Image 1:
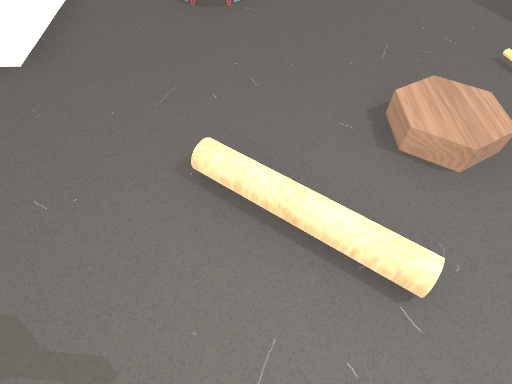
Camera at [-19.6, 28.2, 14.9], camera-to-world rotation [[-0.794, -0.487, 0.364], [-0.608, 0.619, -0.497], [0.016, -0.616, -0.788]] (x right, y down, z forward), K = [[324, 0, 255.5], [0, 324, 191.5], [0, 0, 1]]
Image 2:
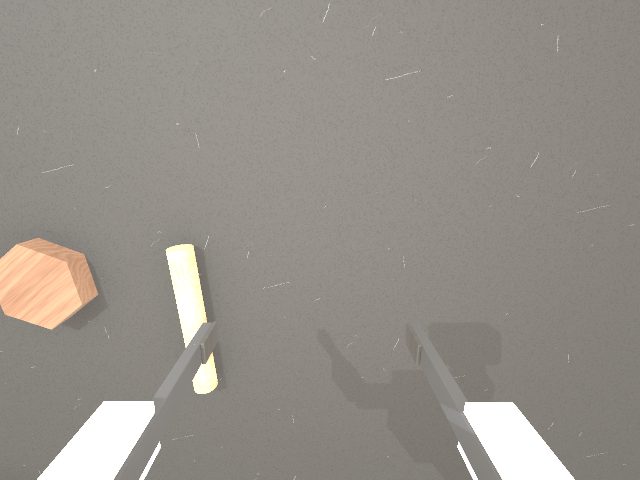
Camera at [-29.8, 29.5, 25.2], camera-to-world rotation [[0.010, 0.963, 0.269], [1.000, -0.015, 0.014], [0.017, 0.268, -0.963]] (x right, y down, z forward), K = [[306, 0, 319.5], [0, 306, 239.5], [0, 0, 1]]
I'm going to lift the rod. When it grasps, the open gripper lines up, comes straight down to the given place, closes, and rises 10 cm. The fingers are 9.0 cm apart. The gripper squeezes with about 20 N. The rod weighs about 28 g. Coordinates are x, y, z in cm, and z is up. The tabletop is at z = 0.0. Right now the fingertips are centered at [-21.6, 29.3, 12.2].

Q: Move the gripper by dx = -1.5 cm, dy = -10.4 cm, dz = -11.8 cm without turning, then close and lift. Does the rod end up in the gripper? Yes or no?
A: No

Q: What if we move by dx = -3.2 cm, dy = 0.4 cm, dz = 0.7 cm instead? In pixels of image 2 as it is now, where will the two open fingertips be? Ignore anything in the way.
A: [216, 273] and [424, 275]

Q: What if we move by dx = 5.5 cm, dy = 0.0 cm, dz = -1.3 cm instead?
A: [234, 403] and [392, 403]
